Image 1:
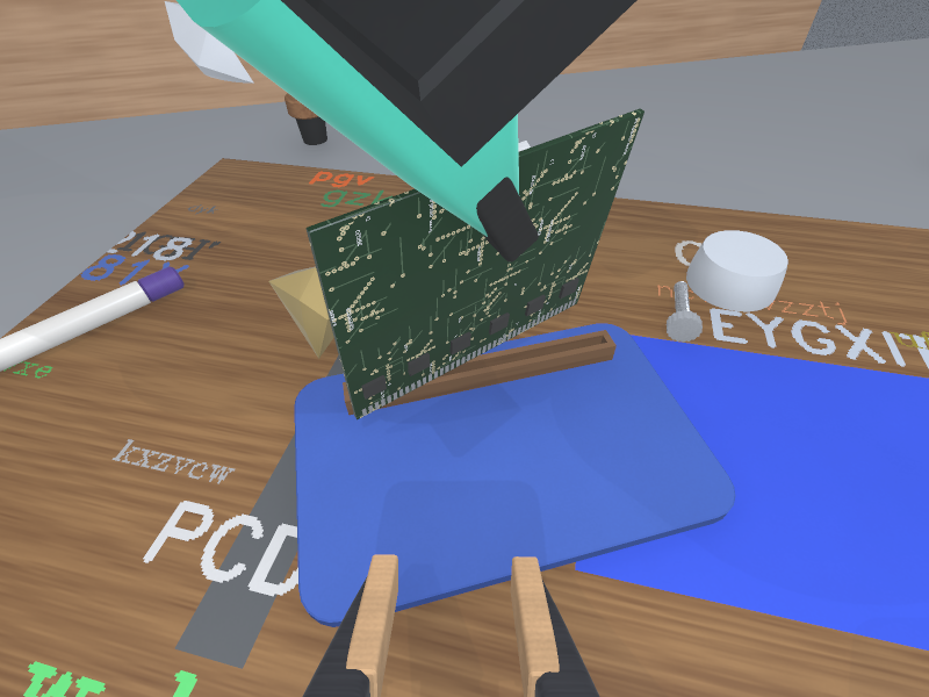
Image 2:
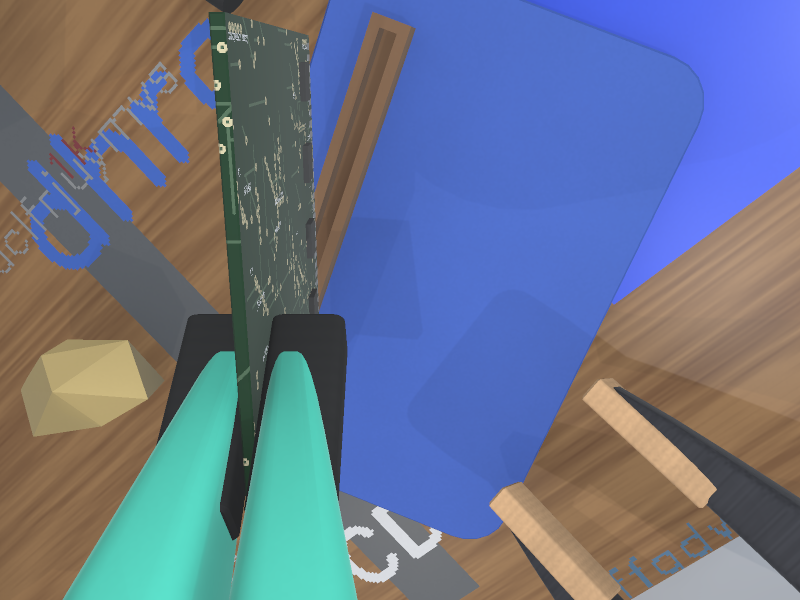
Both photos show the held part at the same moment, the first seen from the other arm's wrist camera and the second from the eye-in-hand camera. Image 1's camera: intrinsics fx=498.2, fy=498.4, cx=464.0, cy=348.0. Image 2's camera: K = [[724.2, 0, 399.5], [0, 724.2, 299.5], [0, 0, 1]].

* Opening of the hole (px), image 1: (483, 363)
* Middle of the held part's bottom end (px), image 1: (476, 354)
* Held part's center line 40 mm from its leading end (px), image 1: (487, 262)
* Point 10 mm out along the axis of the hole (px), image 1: (483, 342)
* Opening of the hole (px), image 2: (320, 235)
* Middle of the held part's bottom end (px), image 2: (313, 253)
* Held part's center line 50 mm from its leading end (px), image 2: (272, 343)
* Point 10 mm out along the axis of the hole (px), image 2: (308, 245)
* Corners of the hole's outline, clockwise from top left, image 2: (379, 28), (396, 34), (271, 407), (257, 401)
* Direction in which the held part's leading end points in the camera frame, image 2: [0.00, -0.31, 0.95]
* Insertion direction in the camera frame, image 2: [0.14, -0.30, 0.94]
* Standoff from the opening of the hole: 6 mm
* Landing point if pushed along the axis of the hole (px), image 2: (319, 247)
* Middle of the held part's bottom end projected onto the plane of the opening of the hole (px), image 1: (476, 366)
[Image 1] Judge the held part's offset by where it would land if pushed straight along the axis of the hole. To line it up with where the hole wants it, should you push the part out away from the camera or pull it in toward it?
Push out
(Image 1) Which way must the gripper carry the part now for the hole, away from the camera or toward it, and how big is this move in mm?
Away from the camera, 1 mm.
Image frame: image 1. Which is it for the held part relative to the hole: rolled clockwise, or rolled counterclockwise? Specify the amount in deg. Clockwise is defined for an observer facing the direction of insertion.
Counterclockwise, 20°
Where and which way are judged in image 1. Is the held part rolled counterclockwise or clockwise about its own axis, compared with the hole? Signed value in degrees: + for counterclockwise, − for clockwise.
20
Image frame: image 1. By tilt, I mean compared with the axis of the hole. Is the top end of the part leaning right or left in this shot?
Right.
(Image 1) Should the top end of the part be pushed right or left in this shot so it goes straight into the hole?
Left.
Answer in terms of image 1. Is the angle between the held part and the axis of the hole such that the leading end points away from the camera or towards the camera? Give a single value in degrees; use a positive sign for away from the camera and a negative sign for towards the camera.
7
